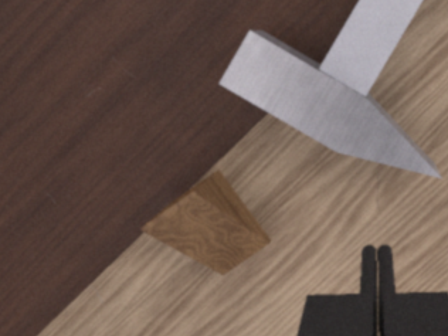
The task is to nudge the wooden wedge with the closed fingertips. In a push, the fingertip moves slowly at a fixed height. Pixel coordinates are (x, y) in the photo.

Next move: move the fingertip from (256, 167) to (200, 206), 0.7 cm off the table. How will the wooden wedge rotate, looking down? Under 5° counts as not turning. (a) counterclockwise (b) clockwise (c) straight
a
